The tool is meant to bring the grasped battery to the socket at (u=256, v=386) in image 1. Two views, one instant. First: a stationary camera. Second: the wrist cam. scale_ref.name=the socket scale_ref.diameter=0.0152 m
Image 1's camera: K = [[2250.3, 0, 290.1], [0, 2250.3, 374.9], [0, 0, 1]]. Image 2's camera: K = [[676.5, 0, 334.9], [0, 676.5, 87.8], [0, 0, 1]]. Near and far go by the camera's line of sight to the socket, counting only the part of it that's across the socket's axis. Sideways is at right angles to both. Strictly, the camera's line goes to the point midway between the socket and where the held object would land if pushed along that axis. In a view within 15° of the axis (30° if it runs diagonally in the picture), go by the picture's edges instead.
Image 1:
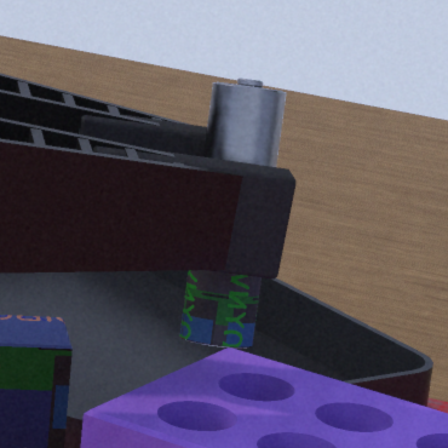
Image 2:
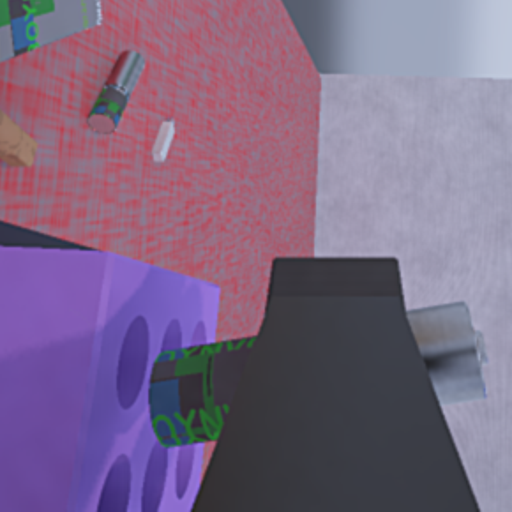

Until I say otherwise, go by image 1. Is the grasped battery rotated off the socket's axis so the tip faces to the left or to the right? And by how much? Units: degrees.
1 deg left
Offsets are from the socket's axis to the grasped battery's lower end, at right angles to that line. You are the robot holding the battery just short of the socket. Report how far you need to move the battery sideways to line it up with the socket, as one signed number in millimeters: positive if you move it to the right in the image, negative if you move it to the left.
+8.9 mm
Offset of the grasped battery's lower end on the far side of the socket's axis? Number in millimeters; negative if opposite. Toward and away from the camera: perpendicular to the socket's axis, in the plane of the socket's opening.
-0.5
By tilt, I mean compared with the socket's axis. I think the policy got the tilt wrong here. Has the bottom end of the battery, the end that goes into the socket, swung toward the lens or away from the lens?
toward
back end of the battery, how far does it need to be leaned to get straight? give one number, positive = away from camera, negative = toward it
-13°
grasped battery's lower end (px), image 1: [215, 342]
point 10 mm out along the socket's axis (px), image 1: [262, 339]
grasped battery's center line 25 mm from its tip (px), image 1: [232, 215]
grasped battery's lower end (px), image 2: [164, 398]
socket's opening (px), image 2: [134, 361]
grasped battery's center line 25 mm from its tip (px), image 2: [317, 373]
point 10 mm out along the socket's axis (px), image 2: [190, 364]
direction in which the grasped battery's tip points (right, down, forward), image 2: [-0.98, 0.19, 0.09]
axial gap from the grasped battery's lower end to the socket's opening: 8.4 mm
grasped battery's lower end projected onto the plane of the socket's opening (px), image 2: [113, 395]
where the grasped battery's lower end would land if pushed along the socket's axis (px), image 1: [211, 382]
